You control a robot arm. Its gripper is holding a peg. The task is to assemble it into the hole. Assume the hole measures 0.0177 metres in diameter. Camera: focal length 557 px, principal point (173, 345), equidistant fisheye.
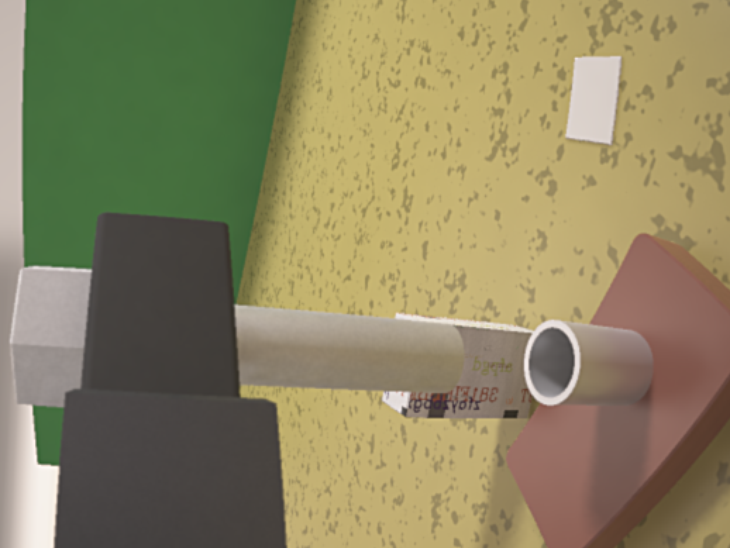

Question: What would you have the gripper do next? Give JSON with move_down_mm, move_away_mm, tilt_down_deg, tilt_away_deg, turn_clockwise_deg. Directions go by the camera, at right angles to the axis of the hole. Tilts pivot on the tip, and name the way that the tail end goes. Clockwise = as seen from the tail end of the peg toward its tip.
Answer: {"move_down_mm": -0.7, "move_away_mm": 0.4, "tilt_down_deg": 0, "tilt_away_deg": 0, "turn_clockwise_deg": 0}
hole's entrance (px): (550, 362)
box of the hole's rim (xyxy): [528, 327, 574, 397]
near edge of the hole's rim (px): (574, 364)
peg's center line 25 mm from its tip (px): (343, 351)
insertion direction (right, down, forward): [0.99, 0.06, 0.11]
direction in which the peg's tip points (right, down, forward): [0.99, 0.06, 0.11]
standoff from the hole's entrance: 3.46 cm
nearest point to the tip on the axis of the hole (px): (443, 355)
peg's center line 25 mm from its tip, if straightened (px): (343, 351)
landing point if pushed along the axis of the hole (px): (551, 365)
